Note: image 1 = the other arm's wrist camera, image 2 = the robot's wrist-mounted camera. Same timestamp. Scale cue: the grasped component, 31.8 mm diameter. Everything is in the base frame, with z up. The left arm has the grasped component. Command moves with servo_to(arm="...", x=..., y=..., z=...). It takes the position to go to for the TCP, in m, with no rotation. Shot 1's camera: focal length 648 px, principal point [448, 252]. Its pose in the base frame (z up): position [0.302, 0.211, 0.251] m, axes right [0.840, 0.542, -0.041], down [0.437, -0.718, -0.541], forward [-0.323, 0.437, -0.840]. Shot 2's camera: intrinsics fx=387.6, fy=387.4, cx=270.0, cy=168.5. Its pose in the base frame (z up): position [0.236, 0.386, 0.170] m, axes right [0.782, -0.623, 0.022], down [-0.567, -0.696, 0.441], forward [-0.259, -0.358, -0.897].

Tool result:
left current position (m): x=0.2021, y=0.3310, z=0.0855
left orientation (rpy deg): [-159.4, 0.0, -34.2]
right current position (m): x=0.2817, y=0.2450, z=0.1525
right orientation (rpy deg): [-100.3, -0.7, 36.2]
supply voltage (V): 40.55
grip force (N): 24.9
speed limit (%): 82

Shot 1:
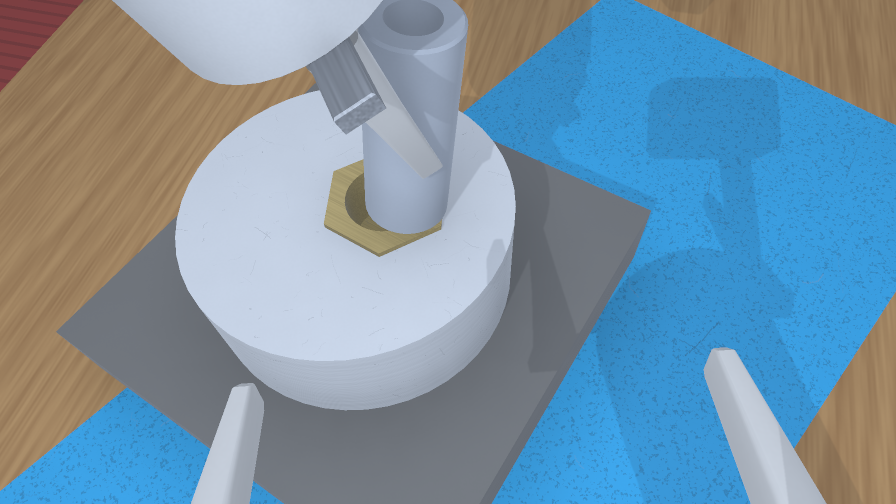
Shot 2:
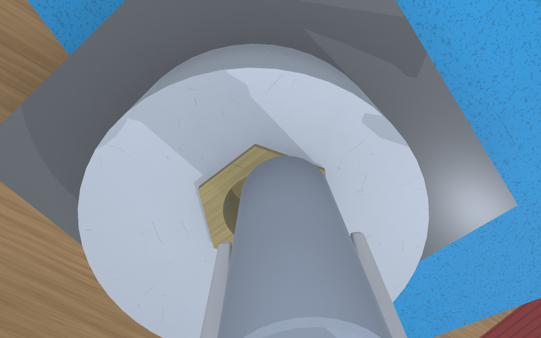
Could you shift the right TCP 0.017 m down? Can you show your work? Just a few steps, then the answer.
Now at x=0.2817, y=0.2450, z=0.1525
Move by x=0.0000, y=0.0000, z=-0.0170
x: 0.2817 + 0.0000 = 0.2817
y: 0.2450 + 0.0000 = 0.2450
z: 0.1525 - 0.0170 = 0.1355
Final answer: servo_to(arm="right", x=0.2817, y=0.2450, z=0.1355)
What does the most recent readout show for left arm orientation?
[-159.4, 0.0, -34.2]
